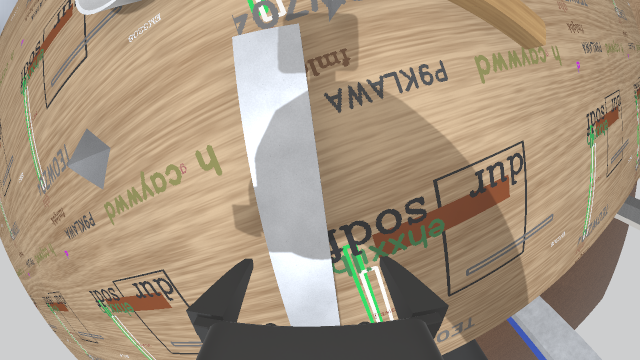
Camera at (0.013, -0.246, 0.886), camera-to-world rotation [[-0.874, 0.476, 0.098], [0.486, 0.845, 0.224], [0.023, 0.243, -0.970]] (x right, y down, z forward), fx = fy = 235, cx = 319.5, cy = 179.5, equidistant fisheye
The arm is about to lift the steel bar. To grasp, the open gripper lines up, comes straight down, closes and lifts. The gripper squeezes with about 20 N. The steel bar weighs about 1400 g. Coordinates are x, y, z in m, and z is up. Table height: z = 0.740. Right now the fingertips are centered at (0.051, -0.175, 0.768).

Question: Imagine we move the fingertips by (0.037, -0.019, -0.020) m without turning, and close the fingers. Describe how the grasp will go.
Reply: A finger hits the steel bar on the way in.
